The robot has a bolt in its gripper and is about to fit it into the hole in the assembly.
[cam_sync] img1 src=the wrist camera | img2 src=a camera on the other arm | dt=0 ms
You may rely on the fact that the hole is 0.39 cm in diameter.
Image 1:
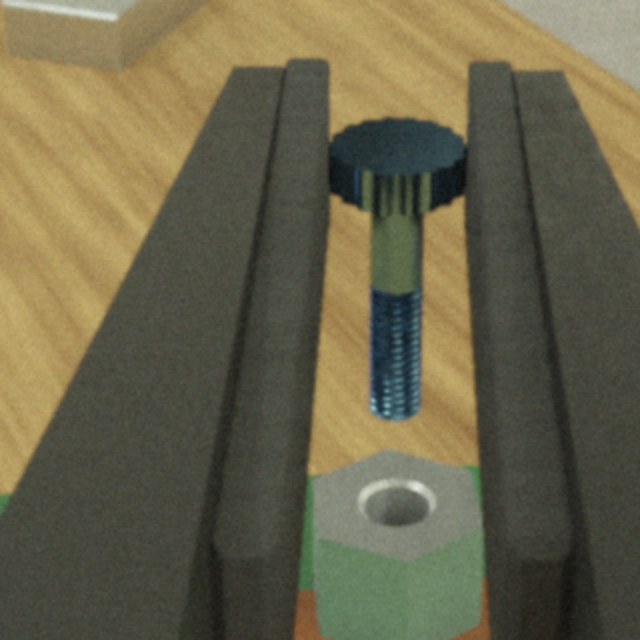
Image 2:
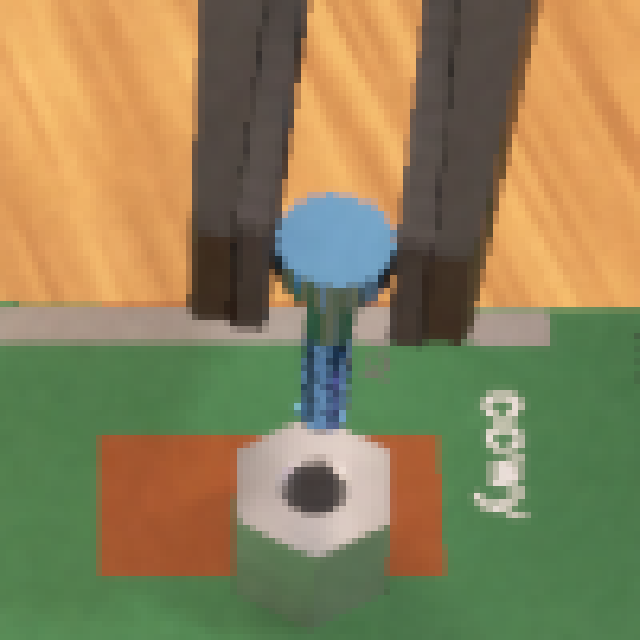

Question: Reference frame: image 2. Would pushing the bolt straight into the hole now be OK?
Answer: Yes. It's lined up and straight, so slide it straight in.
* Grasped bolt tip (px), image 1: x=394, y=408
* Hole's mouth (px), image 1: x=396, y=502
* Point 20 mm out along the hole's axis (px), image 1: x=400, y=191
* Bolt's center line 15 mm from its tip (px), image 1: x=397, y=165
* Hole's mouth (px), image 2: x=314, y=485
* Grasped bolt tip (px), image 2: x=322, y=415
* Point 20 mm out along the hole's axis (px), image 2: x=330, y=273
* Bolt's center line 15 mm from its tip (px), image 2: x=334, y=253
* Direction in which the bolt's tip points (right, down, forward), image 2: [-0.07, 0.78, 0.63]
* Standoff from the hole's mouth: 6.6 mm
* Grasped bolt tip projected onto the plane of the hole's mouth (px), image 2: x=317, y=483
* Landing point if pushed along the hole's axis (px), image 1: x=393, y=504
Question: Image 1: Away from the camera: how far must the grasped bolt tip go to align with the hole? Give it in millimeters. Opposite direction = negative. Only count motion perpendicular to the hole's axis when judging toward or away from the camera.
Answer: 0.2
